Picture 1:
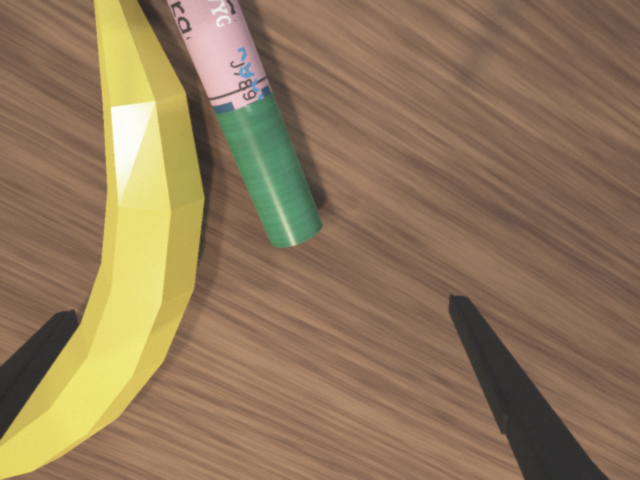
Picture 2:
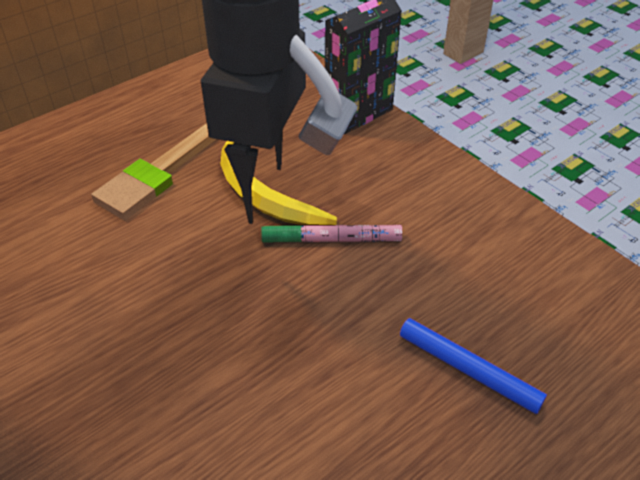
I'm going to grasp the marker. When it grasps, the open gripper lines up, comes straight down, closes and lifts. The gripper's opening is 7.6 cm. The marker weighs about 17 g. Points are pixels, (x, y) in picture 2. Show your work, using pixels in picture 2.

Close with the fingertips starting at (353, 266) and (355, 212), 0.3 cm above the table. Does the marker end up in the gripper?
Way in: clear.
The fingers overlap it by 1.3 cm from their tips.
Width at the pads: 1.5 cm
Once gripped, the pads press on it head-on.
Weight: about 17 g
Center of mass: (331, 233), 2.4 cm horizontally from the middle of where it's gripped
The pads can hold that.
Answer: Yes.
